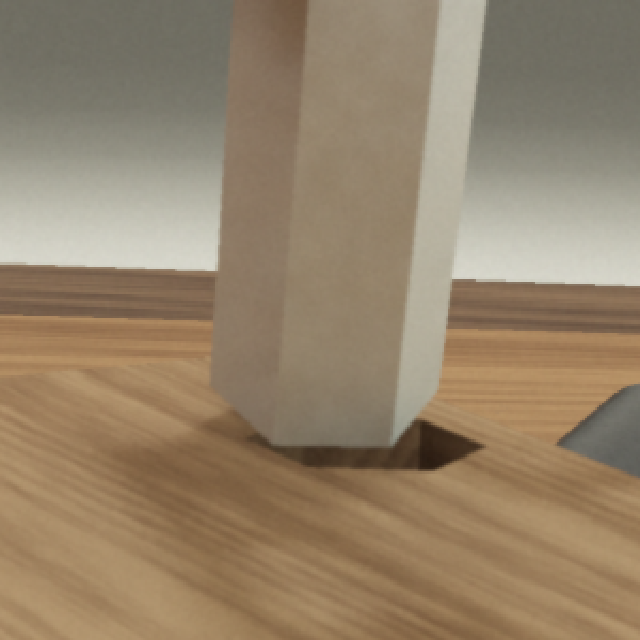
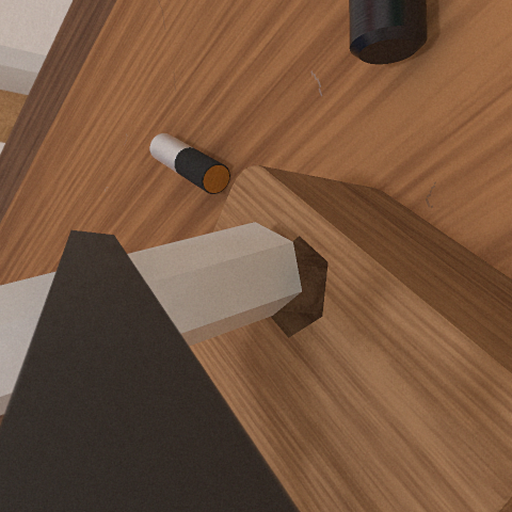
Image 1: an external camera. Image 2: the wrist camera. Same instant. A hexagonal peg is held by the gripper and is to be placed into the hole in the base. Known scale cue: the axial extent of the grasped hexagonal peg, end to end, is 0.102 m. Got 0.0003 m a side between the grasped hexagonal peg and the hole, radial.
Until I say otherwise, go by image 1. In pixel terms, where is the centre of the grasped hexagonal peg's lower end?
(324, 387)
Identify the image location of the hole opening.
(366, 442)
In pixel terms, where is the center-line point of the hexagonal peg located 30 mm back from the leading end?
(353, 78)
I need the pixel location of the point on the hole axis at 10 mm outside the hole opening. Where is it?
(371, 326)
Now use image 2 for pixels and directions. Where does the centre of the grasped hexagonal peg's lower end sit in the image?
(263, 269)
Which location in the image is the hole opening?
(294, 286)
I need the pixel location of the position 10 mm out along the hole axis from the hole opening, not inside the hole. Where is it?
(252, 282)
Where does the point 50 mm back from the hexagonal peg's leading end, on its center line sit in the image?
(64, 330)
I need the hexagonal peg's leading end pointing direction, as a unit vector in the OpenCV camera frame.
[0.82, -0.21, 0.54]
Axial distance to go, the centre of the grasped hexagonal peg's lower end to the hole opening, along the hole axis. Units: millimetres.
3.3 mm
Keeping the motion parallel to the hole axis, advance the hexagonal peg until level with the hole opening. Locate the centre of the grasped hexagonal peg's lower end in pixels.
(276, 270)
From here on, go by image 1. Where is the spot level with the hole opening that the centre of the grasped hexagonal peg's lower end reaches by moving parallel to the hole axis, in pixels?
(322, 424)
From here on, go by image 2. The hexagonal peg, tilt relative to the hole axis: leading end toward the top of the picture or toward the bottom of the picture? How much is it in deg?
up, 17°
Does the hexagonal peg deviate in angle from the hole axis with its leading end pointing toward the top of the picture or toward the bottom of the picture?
up
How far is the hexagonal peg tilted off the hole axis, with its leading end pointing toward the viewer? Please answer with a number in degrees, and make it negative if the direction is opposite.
-13
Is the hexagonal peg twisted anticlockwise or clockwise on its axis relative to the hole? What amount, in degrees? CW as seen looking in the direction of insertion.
anticlockwise, 4°
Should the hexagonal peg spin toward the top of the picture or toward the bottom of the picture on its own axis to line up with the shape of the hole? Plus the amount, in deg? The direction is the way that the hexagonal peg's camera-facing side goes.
down, 4°
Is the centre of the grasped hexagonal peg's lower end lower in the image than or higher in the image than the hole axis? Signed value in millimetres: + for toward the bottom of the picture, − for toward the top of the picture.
-2.9
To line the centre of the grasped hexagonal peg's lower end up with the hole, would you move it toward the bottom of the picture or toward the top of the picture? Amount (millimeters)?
down, 2.9 mm
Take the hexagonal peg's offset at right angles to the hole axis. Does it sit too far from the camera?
Yes.
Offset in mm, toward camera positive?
-6.0 mm
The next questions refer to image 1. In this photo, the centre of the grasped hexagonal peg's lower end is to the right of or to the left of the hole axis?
left
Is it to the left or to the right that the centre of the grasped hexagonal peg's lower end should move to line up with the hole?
right
